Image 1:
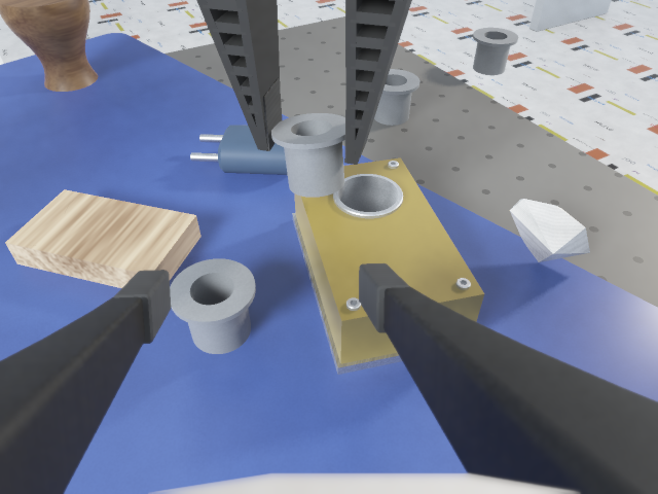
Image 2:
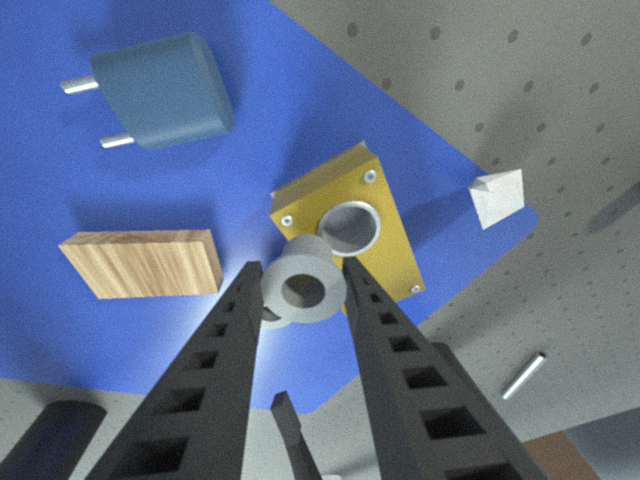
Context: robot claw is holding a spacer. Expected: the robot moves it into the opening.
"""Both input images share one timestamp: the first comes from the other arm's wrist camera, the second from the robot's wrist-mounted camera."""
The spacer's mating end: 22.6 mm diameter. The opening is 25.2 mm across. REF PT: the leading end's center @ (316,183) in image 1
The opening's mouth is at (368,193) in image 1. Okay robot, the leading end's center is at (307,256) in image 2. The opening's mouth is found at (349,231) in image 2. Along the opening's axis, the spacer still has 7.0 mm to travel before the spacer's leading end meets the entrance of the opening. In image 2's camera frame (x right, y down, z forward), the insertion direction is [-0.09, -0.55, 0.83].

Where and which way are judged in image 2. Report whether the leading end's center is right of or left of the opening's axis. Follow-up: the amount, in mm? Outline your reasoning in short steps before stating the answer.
Leading end at (307,256), opening at (349,231)
Gap along the axis ≈ 7.0 mm
Pushed straight in, it lands at (307,247)
Its miss has a component of 45.0 px left
Scale that way ≈ 2.15 px/mm
Offset = 45.0 / 2.15 = 20.9 mm
So: left, 20.9 mm

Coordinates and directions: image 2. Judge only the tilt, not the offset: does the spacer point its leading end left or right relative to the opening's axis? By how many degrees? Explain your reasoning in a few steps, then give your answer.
Leading end at (307,256)
20 mm back along its center line: (304,285)
If it were straight, that would be at (310,289)
The difference has a component of 4.3 px left
At about 2.7 px/mm, that's 4.3 / 2.7 = 1.6 mm
Its tail end leans asin(1.6 / 20) = 5° that way, so its leading end points right
So: right, 5°

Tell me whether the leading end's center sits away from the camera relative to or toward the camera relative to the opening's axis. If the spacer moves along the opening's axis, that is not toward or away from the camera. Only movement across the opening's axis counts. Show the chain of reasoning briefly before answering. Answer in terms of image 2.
Image 2: leading end at (307,256), opening at (349,231)
Image 1: leading end at (316,183), opening at (368,193)
Let g be the gap along the axis, d the offset away from image 2's camera, and s the offset to the right in image 2
s ≈ -21.0 mm
In image 2 it looks 3.9 mm out along the axis: 0.56 g + 0.82 d + 0.15 s = 3.9
In image 1 it looks 2.8 mm out along the axis: 0.8 g - 0.6 d + 0.02 s = 2.8
Solving: g = 6.9 mm, d = 3.9 mm
So: away

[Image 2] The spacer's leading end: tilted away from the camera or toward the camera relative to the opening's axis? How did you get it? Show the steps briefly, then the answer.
Leading end at (307,256)
20 mm back along its center line: (304,285)
If it were straight, that would be at (310,289)
The difference has a component of 5.2 px toward the camera
At about 1.96 px/mm, that's 5.2 / 1.96 = 2.7 mm
Its tail end leans asin(2.7 / 20) = 8° that way, so its leading end points away from the camera
So: away
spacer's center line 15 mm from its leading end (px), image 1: (313,148)
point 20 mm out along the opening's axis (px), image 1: (370,151)
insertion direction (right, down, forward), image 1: [0.00, 0.74, 0.68]
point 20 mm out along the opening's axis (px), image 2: (360,258)
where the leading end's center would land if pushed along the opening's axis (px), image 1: (317,197)
